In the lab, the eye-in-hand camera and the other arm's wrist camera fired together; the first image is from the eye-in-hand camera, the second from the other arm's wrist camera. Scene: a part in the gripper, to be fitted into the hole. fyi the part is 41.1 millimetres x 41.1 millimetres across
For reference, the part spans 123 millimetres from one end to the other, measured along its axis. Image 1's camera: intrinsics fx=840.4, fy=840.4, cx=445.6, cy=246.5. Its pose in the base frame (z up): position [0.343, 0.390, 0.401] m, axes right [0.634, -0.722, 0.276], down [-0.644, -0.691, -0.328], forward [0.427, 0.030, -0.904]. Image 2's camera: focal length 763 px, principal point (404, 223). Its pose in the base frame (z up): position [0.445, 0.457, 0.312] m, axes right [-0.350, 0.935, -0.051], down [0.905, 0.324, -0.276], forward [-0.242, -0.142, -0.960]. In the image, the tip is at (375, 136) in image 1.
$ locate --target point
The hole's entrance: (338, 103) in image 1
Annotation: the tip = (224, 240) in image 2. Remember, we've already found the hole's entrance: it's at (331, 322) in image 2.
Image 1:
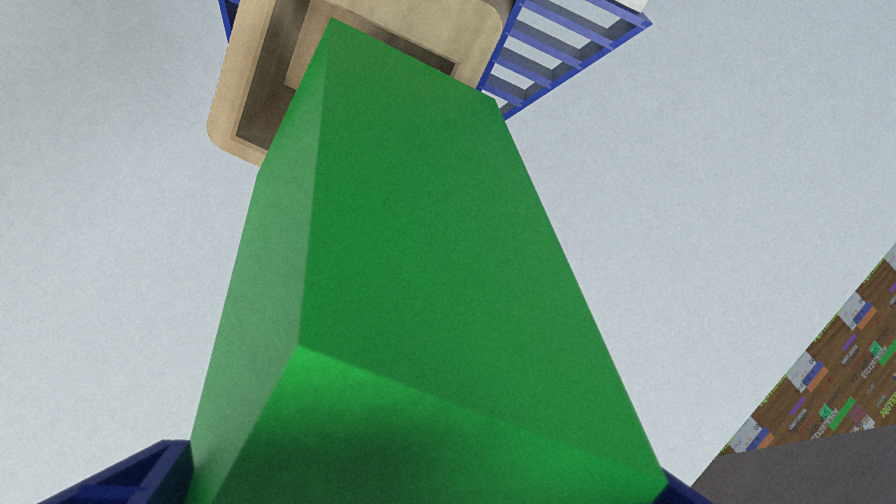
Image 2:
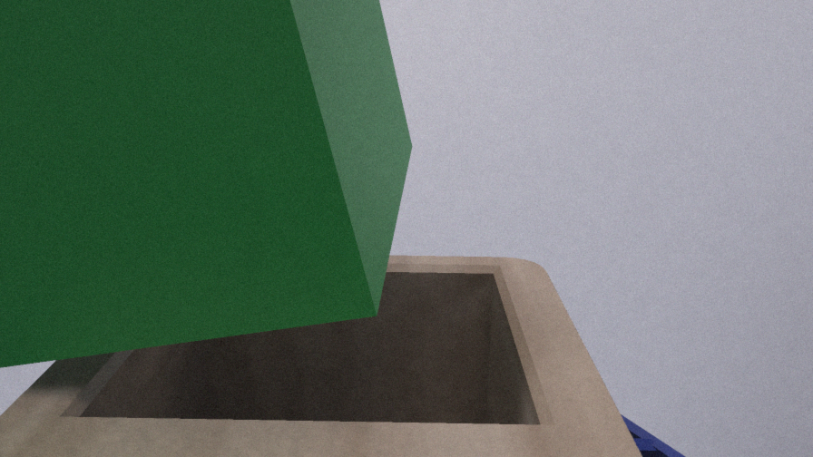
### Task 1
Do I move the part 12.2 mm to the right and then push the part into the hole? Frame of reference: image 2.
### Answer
No. Tilt the part's tail end 15 deg to the right and 8 deg away from the viewer, pivoting on its tip. Roll it 5 deg anticlockwise, as seen from its tail end. Then make that move, and slide it straight in.
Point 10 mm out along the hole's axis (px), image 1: (326, 119)
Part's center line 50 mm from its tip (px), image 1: (380, 237)
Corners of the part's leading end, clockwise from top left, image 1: (331, 16), (494, 98), (412, 240), (257, 173)
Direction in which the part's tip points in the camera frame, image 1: [-0.09, -0.48, 0.87]
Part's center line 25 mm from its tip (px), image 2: (147, 25)
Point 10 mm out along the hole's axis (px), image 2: (330, 244)
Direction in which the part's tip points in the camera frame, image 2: [0.21, 0.88, 0.42]
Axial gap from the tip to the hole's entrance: 10.8 mm
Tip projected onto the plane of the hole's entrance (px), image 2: (229, 327)
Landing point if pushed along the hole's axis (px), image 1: (386, 117)
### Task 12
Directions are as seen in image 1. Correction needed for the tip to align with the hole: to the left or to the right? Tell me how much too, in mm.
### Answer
Left, 11.8 mm
